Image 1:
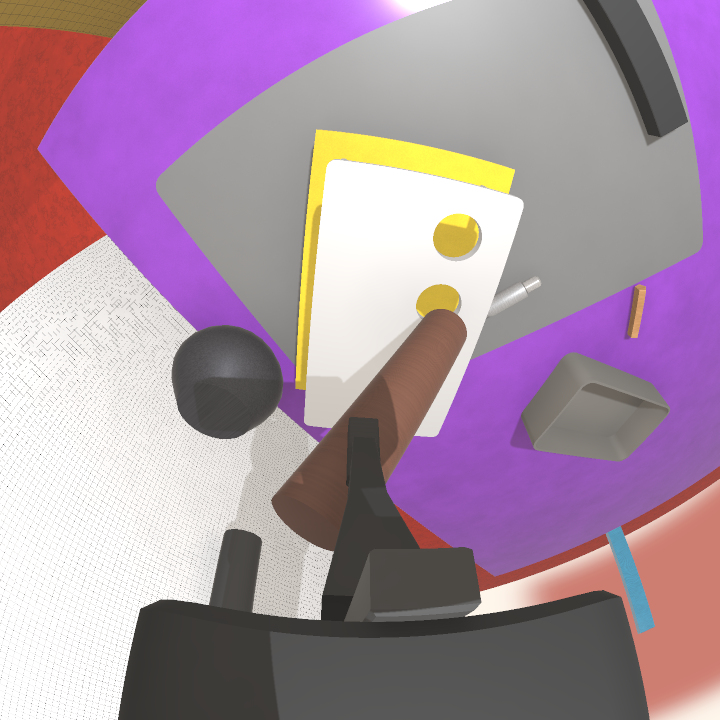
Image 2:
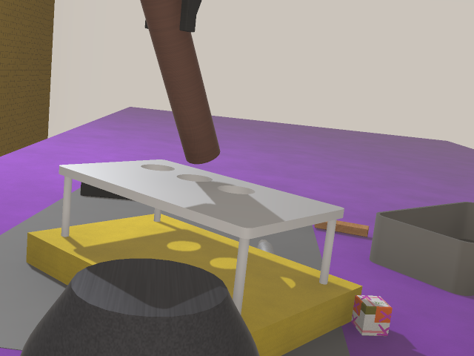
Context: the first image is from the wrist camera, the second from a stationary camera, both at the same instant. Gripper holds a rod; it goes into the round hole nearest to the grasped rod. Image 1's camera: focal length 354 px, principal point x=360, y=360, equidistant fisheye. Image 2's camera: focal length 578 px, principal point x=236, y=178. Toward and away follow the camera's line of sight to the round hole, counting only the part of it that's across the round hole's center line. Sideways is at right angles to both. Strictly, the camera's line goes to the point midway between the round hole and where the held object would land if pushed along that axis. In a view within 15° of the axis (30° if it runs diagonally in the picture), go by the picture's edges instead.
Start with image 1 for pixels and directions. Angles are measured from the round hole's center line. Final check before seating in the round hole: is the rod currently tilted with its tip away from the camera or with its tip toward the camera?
It is tilted with its tip 15.0° away from the camera.
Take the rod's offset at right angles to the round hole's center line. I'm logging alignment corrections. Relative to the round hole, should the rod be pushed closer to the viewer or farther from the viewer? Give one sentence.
It should be pushed closer to the viewer.
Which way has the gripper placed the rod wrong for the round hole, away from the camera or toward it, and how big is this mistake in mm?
Away from the camera, 4 mm.
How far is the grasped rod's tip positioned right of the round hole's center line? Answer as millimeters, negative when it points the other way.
-2
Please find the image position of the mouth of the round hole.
x=439, y=305
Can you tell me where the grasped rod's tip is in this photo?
x=443, y=330
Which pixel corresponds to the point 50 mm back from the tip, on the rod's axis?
x=404, y=390
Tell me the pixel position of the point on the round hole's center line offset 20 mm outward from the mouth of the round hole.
x=446, y=325
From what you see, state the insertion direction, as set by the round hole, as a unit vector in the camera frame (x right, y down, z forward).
[0.00, -0.61, 0.79]
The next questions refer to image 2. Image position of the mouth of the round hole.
x=194, y=177
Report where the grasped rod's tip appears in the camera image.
x=202, y=154
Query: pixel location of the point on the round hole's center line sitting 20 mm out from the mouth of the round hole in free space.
x=197, y=148
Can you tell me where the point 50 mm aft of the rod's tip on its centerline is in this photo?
x=184, y=84
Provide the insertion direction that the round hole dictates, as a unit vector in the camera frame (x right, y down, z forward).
[-0.11, 0.98, 0.18]
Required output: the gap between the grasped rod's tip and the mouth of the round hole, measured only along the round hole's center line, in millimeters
17 mm
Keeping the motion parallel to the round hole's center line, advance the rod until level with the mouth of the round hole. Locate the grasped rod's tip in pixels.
x=200, y=179
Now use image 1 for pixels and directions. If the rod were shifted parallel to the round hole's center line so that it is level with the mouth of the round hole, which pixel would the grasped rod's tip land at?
x=437, y=313
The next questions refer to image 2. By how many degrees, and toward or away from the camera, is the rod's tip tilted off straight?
22.5 degrees, away from the camera.
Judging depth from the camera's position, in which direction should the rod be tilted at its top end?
Away from the camera's position
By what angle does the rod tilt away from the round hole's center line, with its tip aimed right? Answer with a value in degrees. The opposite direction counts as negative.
18.0
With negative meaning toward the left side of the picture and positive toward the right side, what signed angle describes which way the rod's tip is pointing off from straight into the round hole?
+18.0°
